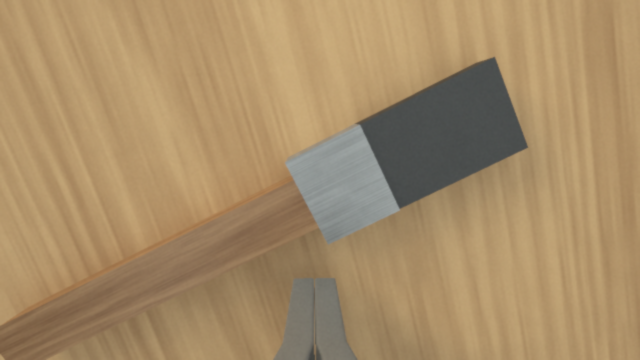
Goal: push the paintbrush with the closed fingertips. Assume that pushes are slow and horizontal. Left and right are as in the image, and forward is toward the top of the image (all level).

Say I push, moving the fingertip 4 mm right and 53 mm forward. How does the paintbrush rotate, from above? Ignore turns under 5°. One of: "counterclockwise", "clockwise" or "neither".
counterclockwise

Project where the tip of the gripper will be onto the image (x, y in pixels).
(325, 153)

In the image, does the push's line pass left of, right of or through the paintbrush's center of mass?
Right of it

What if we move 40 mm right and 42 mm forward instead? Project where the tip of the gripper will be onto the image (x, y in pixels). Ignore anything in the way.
(431, 184)

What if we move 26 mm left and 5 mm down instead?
(244, 293)
